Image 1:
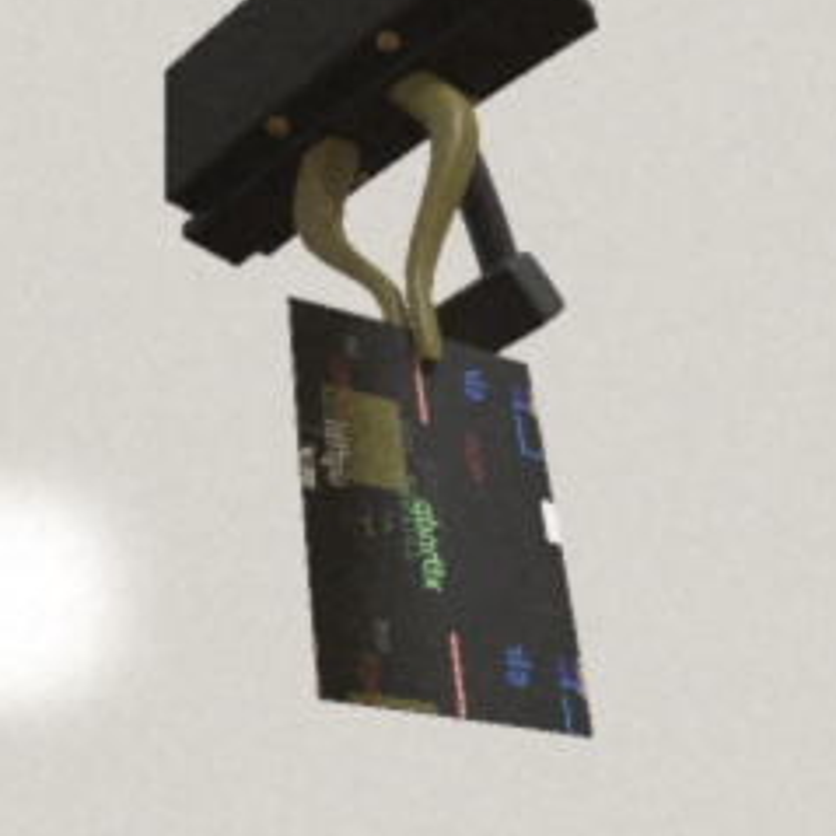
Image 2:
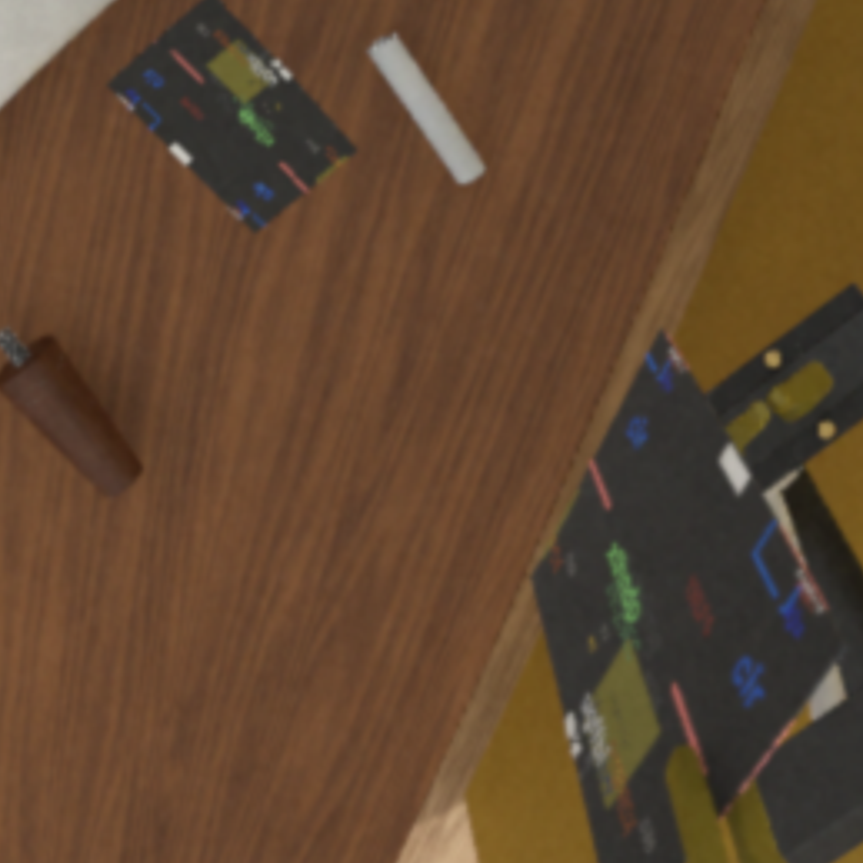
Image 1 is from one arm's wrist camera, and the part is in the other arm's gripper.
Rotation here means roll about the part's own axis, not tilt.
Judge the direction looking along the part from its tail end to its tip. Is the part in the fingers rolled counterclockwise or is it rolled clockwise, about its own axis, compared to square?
Clockwise
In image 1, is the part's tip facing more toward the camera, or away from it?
Toward
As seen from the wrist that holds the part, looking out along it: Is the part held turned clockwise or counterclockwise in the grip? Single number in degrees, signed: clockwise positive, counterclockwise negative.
+19.2
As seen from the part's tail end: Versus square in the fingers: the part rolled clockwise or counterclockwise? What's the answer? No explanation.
Clockwise
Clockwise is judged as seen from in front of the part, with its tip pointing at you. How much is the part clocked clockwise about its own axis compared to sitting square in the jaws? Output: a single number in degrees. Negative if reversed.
-19.2
